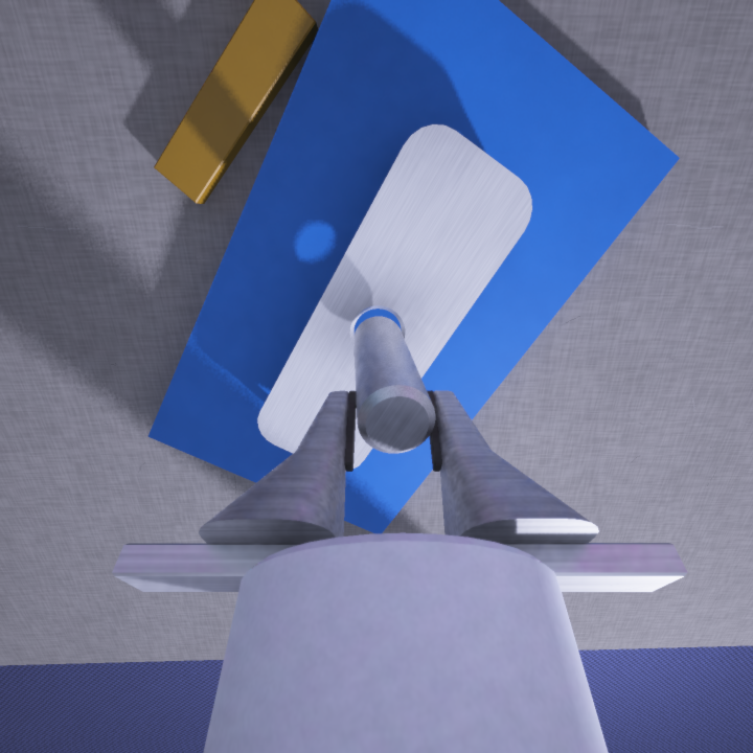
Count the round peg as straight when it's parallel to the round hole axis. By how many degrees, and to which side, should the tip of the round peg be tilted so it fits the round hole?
3° to the right
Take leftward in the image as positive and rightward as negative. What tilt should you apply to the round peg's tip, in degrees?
-3°
